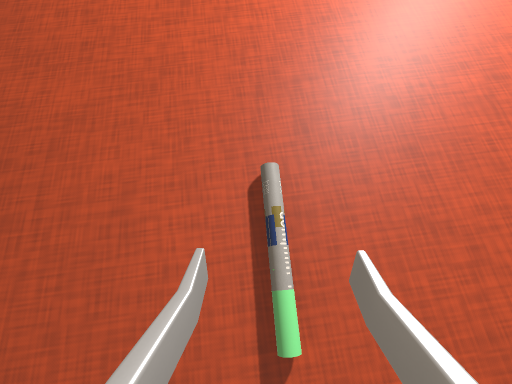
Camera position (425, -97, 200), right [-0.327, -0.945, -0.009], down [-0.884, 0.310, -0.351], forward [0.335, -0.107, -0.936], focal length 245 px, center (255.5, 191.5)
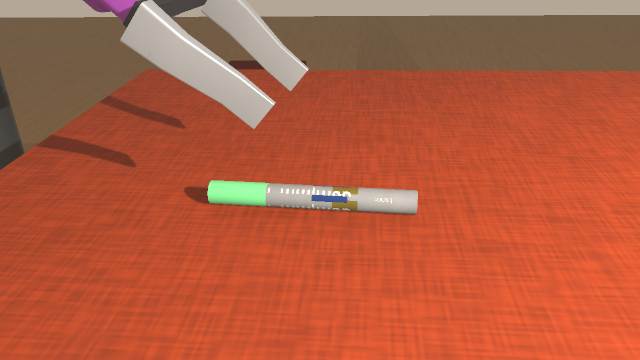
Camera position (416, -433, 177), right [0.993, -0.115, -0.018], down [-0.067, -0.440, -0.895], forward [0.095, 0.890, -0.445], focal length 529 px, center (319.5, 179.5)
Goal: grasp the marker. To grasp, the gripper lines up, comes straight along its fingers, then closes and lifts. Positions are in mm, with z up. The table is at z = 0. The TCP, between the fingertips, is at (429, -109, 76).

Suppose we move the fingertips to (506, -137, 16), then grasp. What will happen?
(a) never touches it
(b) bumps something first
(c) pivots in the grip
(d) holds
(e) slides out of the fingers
d
